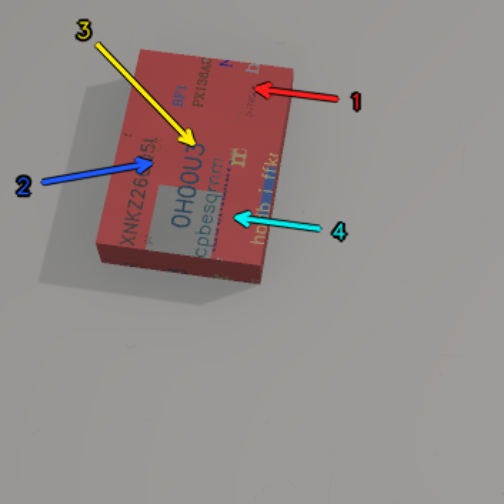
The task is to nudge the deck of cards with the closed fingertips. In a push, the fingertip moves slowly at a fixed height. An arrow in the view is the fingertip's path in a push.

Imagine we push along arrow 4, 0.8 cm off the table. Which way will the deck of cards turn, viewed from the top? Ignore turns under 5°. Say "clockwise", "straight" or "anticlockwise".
clockwise
